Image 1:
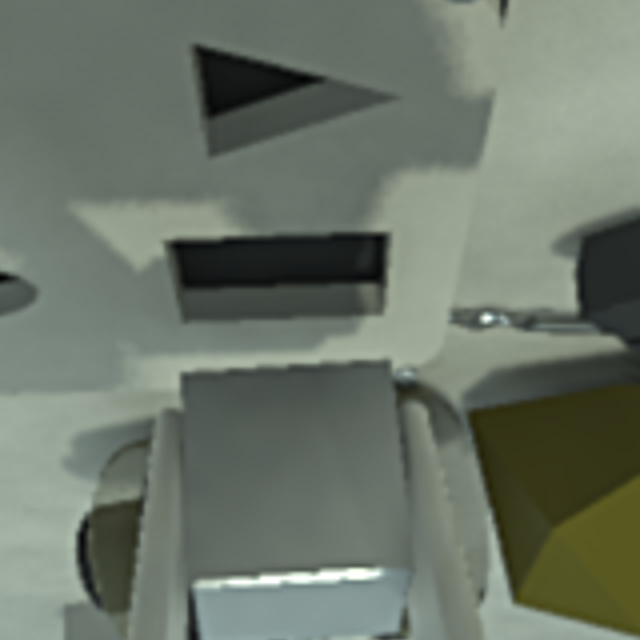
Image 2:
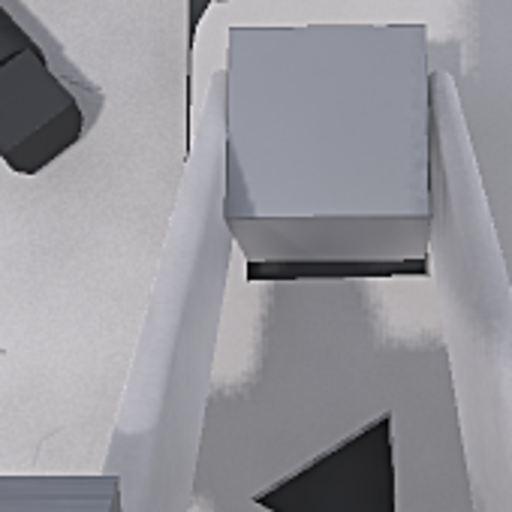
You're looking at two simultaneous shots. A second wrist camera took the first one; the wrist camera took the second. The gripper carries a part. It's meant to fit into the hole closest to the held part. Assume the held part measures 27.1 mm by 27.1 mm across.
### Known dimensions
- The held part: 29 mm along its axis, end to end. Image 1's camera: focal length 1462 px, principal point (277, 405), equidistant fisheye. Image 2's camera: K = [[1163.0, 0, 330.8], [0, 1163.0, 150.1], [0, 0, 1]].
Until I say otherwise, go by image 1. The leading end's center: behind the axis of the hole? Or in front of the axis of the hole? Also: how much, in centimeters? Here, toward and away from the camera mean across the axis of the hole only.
in front, 0.6 cm
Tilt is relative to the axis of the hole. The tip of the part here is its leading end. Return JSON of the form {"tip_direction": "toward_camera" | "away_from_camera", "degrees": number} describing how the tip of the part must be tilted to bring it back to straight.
{"tip_direction": "toward_camera", "degrees": 7}
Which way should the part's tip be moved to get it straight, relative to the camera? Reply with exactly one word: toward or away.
toward
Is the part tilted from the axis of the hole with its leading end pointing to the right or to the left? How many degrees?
left, 3°
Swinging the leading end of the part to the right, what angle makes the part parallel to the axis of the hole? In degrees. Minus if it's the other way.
3
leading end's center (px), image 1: (285, 409)
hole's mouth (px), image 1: (280, 280)
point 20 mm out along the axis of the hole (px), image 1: (284, 411)
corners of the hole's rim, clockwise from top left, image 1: (161, 239), (392, 230), (384, 315), (182, 323)
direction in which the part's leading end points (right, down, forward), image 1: [-0.07, -0.90, 0.43]
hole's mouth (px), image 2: (335, 193)
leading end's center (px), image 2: (335, 175)
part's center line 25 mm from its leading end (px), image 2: (328, 128)
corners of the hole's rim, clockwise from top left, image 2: (246, 115), (418, 110), (430, 275), (247, 280)
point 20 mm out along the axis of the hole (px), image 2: (336, 147)
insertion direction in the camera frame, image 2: [0.00, 0.40, 0.92]
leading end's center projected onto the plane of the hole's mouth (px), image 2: (335, 223)
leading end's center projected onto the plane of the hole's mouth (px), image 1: (281, 264)
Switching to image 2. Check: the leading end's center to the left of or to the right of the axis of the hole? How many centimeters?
0.0 cm
